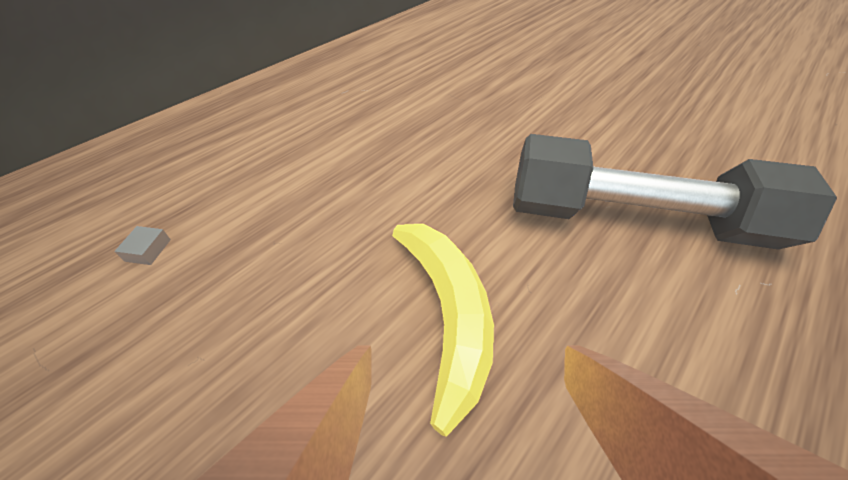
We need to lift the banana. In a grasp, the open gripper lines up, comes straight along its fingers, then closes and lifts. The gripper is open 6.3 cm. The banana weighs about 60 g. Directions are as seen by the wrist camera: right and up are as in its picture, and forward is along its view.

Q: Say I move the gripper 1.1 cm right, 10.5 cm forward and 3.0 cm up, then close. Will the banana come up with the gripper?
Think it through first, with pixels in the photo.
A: Open fingertips: (414, 258) and (519, 258)
Their height above the table: 3.4 cm
Way in: clear.
Between the pads: nothing. They close 0.6 cm to the side of it.
Answer: No.
